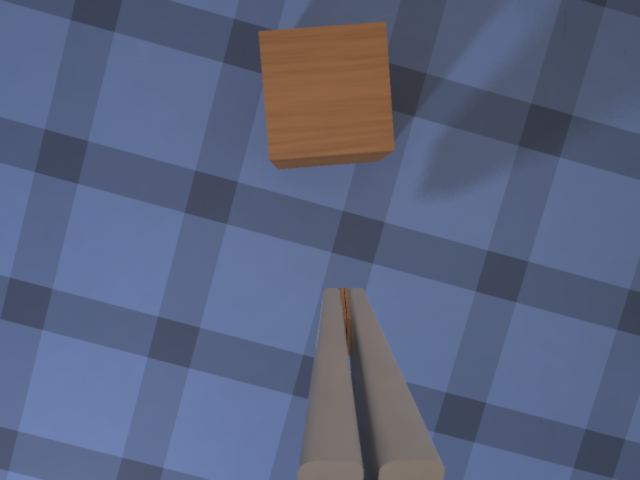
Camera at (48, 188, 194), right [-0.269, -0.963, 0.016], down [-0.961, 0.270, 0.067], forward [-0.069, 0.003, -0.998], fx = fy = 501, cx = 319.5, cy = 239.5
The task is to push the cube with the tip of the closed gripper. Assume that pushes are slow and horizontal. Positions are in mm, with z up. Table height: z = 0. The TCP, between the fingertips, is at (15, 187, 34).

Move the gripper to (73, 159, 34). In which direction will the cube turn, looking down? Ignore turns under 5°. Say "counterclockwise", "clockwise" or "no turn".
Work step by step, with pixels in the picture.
The push goes from (343, 305) to (377, 105).
In the picture, it goes mostly up.
The center of mass is at (325, 104). Projected to the push's height, it's at (326, 94).
The push's line passes right of the center of mass.
Pushing up, right of the center of mass, turns it counterclockwise.
Answer: counterclockwise

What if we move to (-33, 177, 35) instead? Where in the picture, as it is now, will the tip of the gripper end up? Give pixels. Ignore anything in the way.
(411, 436)

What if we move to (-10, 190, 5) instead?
(348, 354)

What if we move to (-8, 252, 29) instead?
(173, 417)

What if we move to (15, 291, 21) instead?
(53, 378)

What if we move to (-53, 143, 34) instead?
(522, 462)
